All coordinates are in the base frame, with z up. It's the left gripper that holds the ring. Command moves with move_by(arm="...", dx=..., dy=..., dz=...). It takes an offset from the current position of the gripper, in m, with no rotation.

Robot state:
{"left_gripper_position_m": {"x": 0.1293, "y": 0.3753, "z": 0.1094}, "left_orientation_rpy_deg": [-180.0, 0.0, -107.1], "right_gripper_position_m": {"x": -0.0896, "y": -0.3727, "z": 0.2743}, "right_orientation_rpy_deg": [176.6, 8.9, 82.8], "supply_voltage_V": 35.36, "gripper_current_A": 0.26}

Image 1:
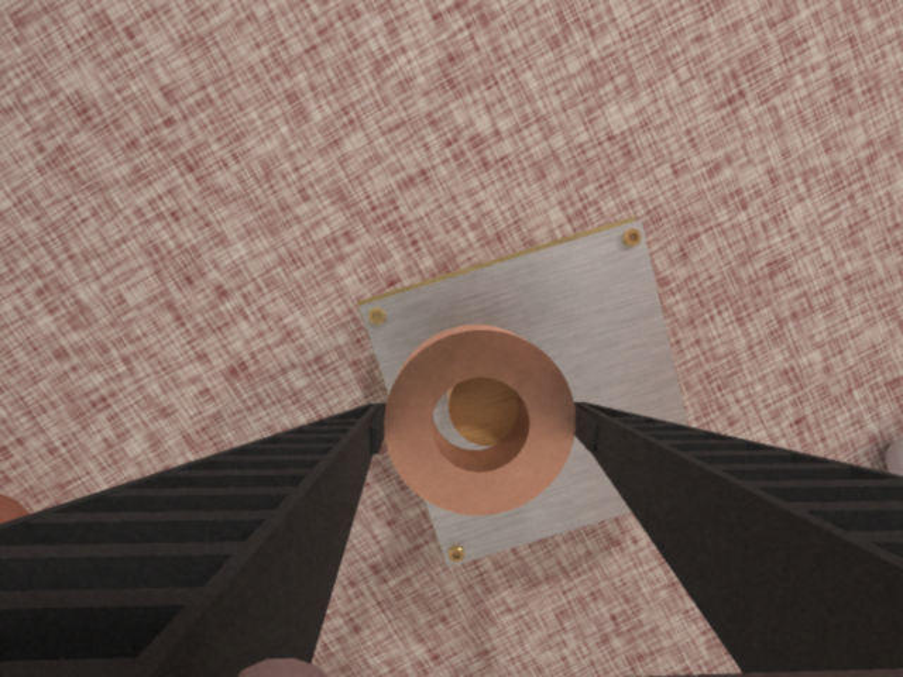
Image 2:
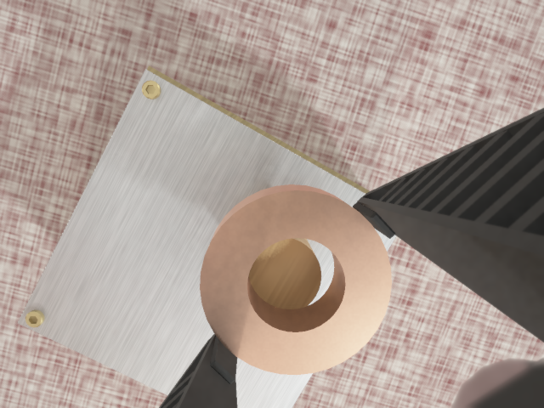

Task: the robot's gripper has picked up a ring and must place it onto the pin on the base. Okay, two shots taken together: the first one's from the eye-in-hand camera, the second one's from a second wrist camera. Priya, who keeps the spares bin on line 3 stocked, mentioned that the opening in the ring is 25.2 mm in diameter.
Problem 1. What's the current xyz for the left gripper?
{"x": 0.1293, "y": 0.3753, "z": 0.1094}
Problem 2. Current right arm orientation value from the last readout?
[176.6, 8.9, 82.8]
